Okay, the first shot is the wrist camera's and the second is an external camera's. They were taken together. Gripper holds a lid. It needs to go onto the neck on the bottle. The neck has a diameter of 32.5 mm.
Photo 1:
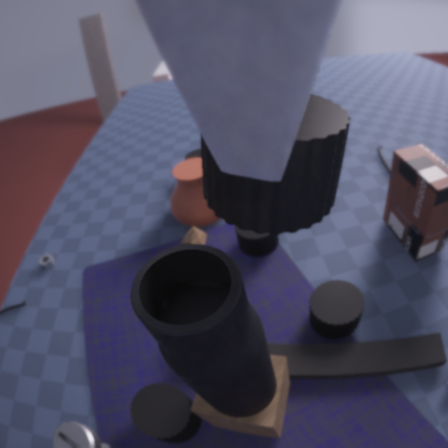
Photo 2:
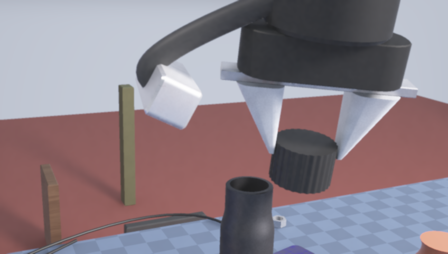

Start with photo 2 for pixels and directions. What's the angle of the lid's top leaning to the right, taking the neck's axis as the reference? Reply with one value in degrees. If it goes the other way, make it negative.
4.9
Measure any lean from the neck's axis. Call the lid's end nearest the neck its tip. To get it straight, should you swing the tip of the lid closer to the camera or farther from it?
closer
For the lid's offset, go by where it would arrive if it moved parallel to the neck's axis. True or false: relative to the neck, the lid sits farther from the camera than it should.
False
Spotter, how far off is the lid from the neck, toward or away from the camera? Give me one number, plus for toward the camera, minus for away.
+14 mm
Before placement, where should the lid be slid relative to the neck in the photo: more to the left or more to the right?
It should be slid more to the left.
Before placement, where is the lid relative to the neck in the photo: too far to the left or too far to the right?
It's too far to the right.
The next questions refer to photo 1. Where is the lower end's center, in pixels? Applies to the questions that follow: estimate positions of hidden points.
(269, 189)
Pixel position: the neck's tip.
(183, 283)
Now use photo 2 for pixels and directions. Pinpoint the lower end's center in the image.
(299, 178)
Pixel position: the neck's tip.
(249, 184)
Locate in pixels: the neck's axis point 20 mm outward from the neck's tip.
(250, 156)
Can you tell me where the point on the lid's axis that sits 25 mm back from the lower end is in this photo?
(305, 142)
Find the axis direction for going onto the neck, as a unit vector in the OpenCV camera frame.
[-0.03, 0.96, 0.27]
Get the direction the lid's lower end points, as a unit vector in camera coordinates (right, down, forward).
[-0.10, 0.91, 0.39]
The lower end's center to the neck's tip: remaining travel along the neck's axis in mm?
12 mm
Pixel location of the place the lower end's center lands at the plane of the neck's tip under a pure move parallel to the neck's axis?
(298, 196)
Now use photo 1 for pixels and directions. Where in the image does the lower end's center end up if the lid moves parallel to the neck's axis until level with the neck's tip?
(272, 219)
